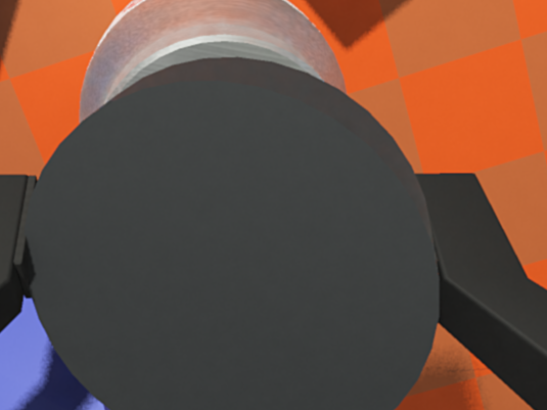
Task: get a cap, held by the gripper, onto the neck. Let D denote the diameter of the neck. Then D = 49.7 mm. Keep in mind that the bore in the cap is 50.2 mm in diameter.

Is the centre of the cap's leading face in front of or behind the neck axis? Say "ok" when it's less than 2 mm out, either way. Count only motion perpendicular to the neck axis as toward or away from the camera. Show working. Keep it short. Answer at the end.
Leading end at (235, 237), neck at (221, 163)
Gap along the axis ≈ 31.3 mm
Pushed straight on, it lands at (221, 162)
Its miss has a component of 1.0 px toward the viewer
Scale that way ≈ 4.91 px/mm
Offset = 1.0 / 4.91 = 0.2 mm
Answer: ok
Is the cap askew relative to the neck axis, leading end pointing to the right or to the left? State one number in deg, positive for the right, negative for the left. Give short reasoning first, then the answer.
Leading end at (235, 237)
10 mm back along its center line: (221, 270)
If it were straight, that would be at (241, 271)
The difference has a component of 19.4 px to the left
At about 7.41 px/mm, that's 19.4 / 7.41 = 2.6 mm
Its rear end leans asin(2.6 / 10) = 15° that way, so its leading end points to the right
Answer: 15
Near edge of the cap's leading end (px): (205, 58)
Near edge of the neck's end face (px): (199, 43)
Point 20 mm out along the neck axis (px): (228, 207)
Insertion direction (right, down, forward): [0.00, -0.27, 0.96]
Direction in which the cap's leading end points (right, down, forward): [0.27, -0.27, 0.93]
